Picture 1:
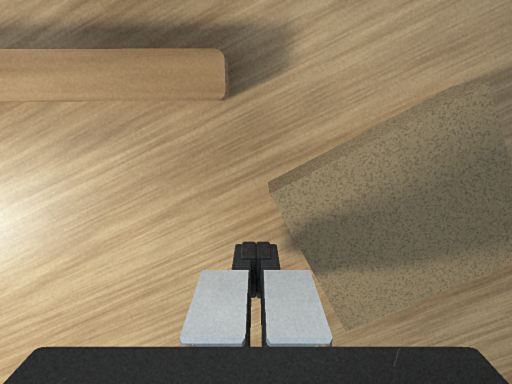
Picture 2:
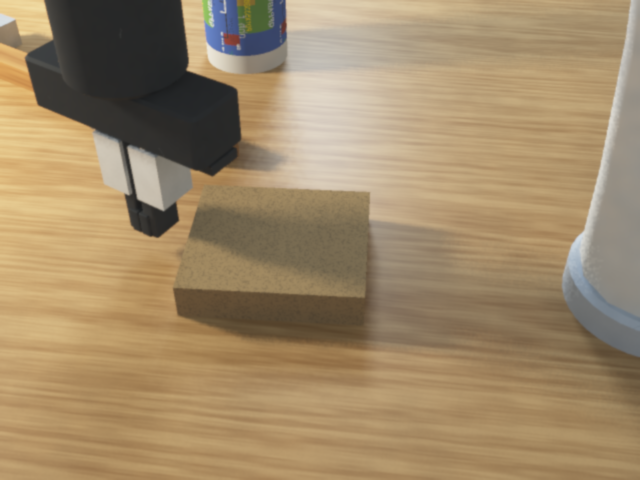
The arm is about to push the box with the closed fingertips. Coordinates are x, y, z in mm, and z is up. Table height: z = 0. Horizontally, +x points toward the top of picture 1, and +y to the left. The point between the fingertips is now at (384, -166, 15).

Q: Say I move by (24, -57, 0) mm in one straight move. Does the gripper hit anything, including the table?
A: Yes.

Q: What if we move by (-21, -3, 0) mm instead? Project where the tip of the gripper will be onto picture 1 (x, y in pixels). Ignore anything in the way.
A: (261, 296)

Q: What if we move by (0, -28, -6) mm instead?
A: (309, 254)

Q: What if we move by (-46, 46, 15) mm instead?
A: (162, 358)

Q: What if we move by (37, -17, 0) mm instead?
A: (293, 190)

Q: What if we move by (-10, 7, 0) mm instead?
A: (241, 278)
